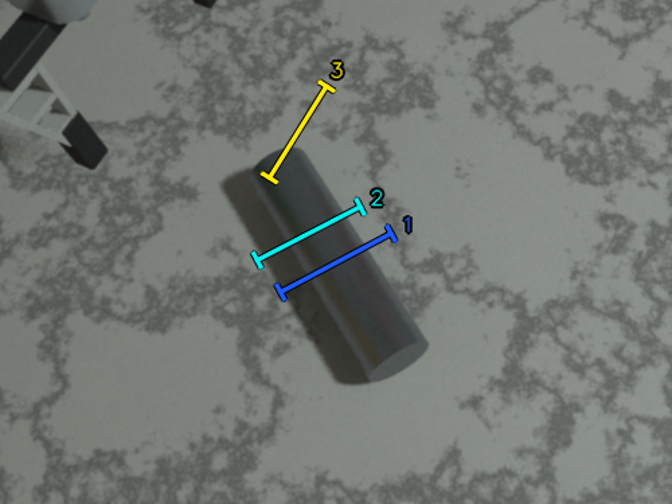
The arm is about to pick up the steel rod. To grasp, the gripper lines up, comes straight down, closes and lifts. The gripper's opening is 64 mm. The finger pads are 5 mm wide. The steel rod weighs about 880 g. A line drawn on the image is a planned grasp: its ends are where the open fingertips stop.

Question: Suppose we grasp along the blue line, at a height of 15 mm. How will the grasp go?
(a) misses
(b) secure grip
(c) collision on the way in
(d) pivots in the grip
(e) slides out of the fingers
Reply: b
